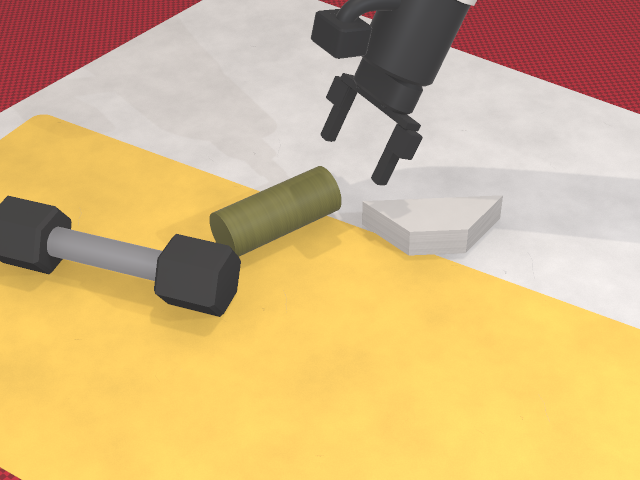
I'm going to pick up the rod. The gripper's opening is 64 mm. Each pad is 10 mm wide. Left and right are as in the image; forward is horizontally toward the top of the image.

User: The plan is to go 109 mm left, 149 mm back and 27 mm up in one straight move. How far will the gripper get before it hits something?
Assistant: All the way
